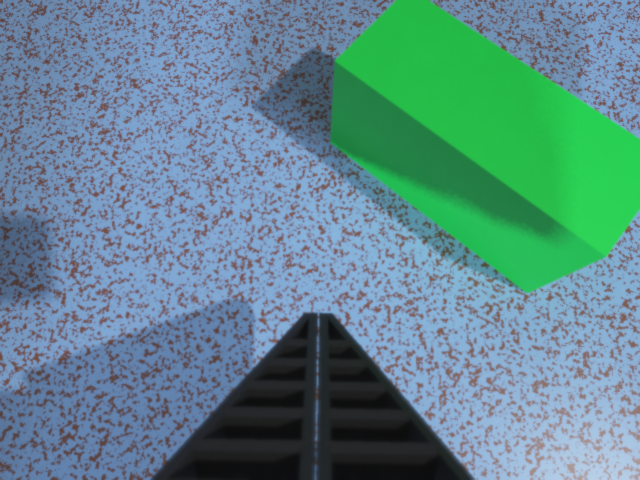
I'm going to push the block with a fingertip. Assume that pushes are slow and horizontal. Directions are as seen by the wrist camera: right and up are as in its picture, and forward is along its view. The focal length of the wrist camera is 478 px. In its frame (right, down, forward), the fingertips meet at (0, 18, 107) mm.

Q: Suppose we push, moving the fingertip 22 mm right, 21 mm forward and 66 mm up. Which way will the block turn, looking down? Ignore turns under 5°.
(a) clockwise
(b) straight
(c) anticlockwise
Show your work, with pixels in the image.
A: The push goes from (318, 321) to (401, 61).
In the image, it goes mostly up.
The center of mass is at (472, 150). Projected to the push's height, it's at (489, 122).
The push's line passes left of the center of mass.
Pushing up, left of the center of mass, turns it clockwise.
Answer: a

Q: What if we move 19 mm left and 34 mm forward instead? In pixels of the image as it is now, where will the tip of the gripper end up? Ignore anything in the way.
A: (252, 302)
